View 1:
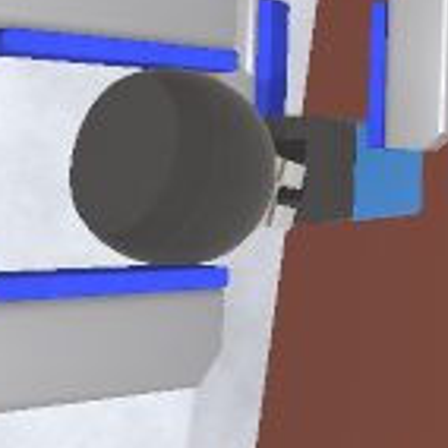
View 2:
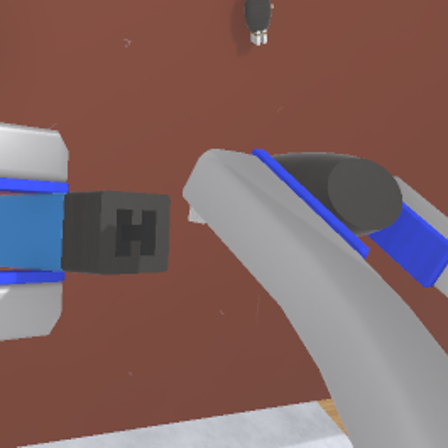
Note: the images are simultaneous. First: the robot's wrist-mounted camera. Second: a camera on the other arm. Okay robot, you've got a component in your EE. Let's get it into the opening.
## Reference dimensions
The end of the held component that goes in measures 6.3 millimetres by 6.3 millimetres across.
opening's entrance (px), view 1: (273,168)
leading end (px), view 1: (267,193)
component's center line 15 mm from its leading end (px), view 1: (201,174)
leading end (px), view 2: (210,202)
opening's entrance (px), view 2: (136,232)
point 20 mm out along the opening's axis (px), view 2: (234,234)
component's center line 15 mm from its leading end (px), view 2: (283,198)
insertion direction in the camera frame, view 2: [-0.81, 0.03, 0.59]
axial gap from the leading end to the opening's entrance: 12.7 mm
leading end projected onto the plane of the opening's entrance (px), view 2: (151,203)
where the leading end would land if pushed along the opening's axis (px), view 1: (312,192)
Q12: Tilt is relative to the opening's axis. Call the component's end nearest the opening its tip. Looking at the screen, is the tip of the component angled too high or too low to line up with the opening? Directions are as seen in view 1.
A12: Too low
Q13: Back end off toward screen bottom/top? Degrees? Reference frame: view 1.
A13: Toward screen top, 7°
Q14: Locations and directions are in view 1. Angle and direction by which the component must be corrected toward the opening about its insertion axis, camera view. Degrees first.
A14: 9° counterclockwise
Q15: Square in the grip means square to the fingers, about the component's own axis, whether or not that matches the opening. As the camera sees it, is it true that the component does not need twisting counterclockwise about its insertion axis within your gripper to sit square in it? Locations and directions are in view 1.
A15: No
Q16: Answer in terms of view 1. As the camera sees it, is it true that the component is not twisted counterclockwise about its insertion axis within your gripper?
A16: Yes
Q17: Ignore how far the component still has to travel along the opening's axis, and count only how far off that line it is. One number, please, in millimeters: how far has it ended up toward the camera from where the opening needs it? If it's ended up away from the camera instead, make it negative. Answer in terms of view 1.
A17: +4.2 mm
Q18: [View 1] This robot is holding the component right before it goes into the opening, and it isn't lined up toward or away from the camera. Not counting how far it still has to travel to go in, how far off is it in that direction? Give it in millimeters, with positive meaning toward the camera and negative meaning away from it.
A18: +4.2 mm
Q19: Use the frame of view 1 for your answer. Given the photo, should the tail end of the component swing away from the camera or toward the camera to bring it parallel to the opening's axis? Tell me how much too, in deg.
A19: 0°
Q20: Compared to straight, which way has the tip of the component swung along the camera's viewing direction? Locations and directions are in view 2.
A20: Away from the camera
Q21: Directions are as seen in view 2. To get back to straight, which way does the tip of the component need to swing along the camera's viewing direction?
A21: Toward the camera
